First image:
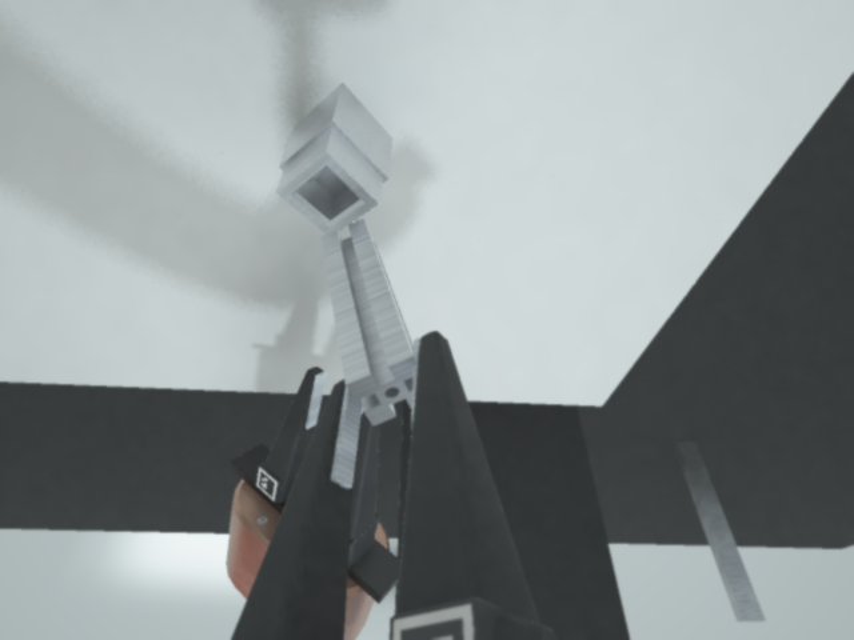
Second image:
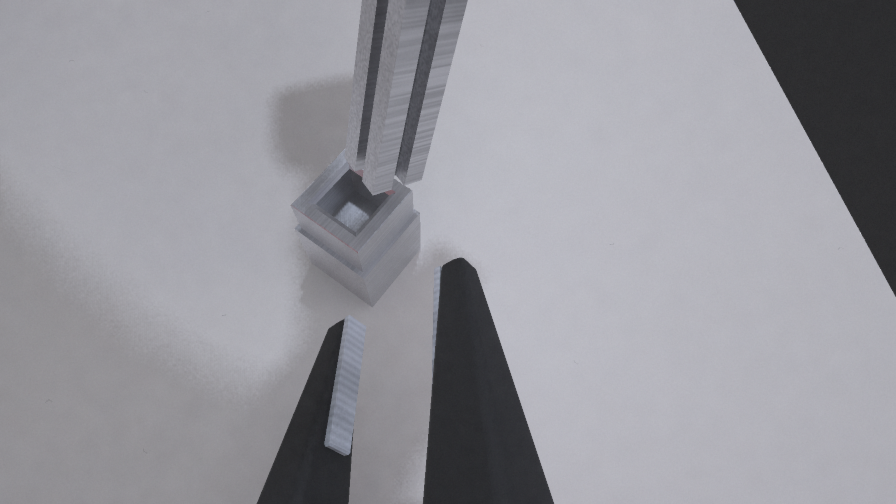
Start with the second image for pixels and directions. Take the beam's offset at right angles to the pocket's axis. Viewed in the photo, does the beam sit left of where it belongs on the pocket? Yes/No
No
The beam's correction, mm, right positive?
-13.3 mm
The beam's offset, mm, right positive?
13.3 mm
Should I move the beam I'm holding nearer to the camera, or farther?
I should move it farther.
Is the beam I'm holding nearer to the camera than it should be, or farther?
It's nearer than it should be.
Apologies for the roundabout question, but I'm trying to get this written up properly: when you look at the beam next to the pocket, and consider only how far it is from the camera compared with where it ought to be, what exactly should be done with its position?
Move it farther from the camera
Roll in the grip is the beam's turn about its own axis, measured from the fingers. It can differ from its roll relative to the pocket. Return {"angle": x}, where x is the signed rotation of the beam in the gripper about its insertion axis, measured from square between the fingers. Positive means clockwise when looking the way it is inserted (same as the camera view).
{"angle": 21}
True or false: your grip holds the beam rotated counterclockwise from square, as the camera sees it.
False
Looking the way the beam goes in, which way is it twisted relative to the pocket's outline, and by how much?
Clockwise, 21°
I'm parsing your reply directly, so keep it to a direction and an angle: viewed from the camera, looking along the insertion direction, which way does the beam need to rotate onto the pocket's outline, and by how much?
counterclockwise 21°
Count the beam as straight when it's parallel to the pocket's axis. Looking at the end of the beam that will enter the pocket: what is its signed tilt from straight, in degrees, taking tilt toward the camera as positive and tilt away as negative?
14°
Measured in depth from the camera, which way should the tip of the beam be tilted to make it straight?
Away from the camera
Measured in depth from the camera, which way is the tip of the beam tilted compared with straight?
Toward the camera
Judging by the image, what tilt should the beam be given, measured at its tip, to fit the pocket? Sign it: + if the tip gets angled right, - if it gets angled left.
14°
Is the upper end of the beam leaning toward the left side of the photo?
No
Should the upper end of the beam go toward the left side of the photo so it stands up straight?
Yes
